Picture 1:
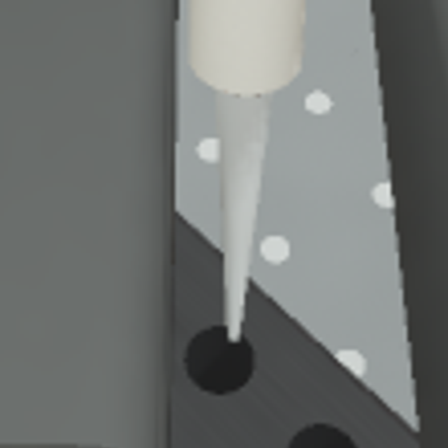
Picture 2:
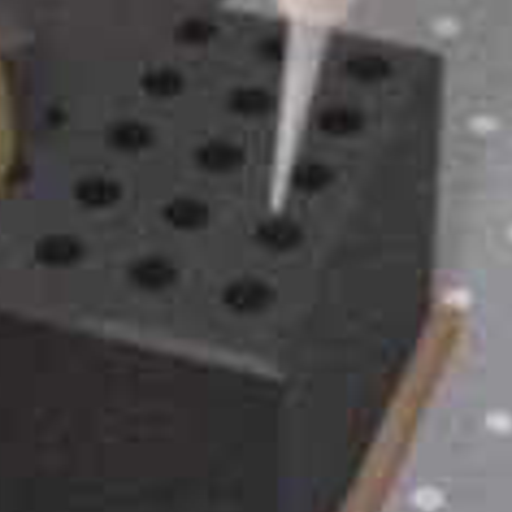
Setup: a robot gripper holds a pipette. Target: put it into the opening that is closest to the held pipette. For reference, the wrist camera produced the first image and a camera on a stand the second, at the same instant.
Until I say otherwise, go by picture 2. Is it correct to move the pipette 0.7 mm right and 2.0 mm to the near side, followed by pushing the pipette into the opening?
No. That move goes the wrong way. Tilt the pipette's upper end 7.9° left and 3.2° to the near side, pivoting on its tip. Shift the pipette 0.7 mm right and 2.0 mm to the far side. Then guide it straight in.
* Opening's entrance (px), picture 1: [219, 359]
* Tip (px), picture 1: [233, 335]
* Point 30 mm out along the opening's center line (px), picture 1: [223, 193]
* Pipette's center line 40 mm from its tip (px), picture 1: [245, 50]
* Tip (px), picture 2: [276, 207]
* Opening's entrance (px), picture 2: [280, 235]
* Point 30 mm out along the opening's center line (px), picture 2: [282, 87]
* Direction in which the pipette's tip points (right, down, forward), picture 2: [-0.13, 0.87, 0.47]
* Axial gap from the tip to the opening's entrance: 7.3 mm
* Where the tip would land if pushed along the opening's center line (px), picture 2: [275, 242]
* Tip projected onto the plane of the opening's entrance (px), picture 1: [232, 372]

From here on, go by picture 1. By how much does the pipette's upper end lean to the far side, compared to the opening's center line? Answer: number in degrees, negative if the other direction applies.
+8.5

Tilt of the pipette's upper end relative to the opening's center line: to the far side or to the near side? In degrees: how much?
Far side, 8.5°
